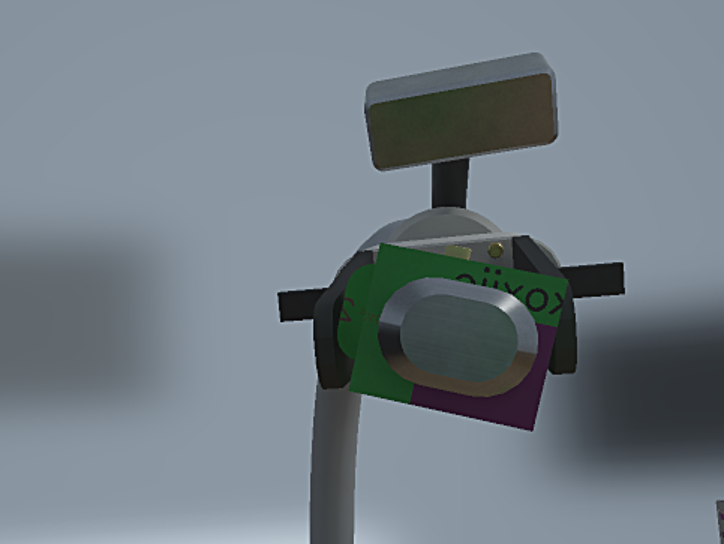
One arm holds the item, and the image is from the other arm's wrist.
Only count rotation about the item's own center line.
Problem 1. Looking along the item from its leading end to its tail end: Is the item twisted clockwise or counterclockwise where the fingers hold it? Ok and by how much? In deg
clockwise, 16 deg

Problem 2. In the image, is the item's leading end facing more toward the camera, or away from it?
toward
